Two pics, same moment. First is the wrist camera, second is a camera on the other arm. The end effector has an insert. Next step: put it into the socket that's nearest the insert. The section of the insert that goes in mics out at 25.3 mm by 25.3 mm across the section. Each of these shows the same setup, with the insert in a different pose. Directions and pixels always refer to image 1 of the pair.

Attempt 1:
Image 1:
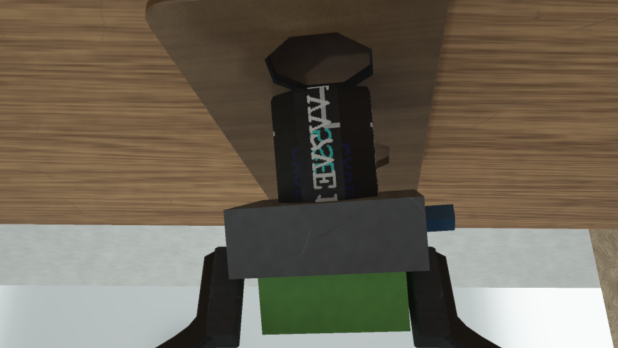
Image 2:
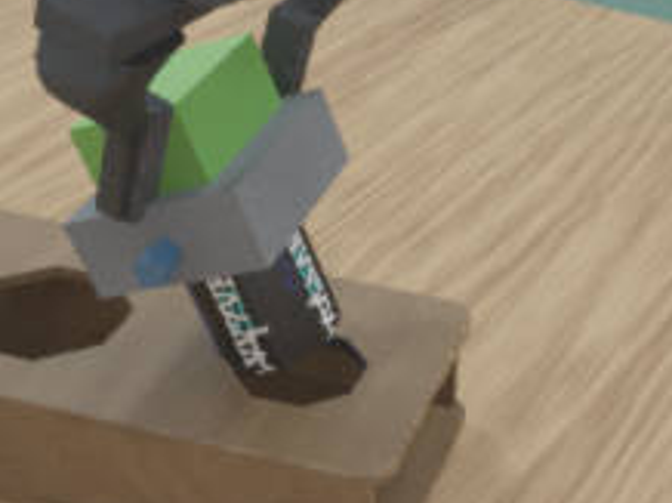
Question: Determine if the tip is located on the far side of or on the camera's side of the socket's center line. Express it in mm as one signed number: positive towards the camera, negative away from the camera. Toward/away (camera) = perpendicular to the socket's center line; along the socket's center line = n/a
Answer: -4.0
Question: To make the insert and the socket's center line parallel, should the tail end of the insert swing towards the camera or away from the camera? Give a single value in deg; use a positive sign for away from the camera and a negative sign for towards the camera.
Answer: -21.6
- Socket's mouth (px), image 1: [320, 67]
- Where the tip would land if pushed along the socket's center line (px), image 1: [321, 75]

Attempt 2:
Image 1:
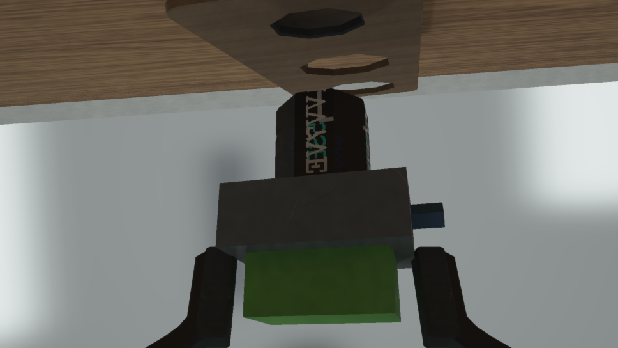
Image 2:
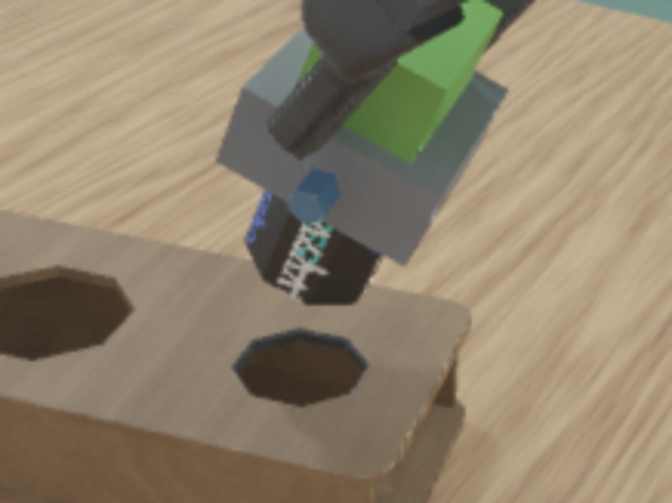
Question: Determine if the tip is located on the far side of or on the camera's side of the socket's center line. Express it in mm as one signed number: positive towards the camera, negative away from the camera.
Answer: 2.2
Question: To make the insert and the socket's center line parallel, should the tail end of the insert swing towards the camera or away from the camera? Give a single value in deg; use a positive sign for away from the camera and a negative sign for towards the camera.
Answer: 21.5
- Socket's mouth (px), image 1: [318, 24]
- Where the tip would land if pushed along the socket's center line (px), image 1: [316, 22]
